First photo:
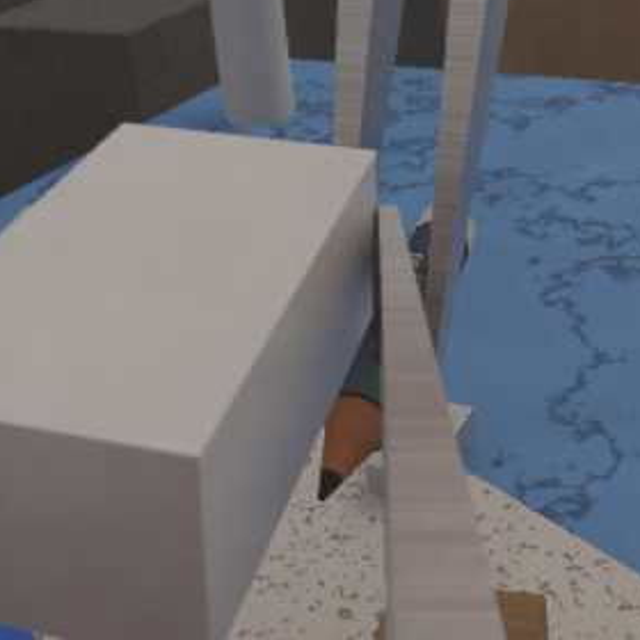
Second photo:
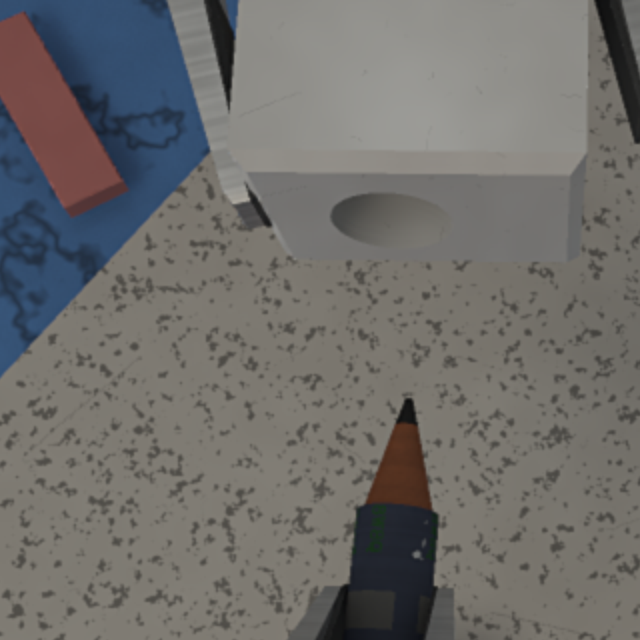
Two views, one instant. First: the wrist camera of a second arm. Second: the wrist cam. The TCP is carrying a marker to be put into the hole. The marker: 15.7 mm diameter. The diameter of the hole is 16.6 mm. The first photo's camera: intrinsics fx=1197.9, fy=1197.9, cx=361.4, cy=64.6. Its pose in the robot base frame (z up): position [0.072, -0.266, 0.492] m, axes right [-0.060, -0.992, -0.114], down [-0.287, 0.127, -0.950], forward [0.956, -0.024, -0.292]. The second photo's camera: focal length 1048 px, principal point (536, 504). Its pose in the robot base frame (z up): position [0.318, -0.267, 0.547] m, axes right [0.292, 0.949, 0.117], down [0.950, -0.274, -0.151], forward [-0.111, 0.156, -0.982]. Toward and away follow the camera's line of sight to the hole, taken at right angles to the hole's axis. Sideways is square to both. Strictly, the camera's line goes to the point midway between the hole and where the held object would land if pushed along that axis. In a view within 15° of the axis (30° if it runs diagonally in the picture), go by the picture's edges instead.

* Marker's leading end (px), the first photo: (321, 498)
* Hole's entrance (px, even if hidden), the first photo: (275, 215)
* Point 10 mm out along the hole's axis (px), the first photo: (293, 189)
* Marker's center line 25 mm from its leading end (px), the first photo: (360, 416)
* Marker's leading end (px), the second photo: (409, 399)
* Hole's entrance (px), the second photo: (392, 222)
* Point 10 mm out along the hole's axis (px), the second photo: (388, 291)
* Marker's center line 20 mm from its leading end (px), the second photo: (399, 498)
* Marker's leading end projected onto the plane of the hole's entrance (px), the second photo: (410, 370)
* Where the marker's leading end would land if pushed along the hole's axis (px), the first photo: (312, 519)

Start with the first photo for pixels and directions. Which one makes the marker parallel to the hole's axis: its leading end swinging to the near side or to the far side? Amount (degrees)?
3 deg to the near side

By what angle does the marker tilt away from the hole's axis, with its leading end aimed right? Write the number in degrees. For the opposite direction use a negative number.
-2

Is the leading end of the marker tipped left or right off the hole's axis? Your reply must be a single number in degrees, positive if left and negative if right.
+2

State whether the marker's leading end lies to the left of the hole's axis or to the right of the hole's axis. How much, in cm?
3.1 cm right

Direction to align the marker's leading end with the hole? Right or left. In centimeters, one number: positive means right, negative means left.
-3.1

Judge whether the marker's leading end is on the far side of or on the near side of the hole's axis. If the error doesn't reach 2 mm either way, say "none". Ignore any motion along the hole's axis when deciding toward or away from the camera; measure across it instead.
Far side
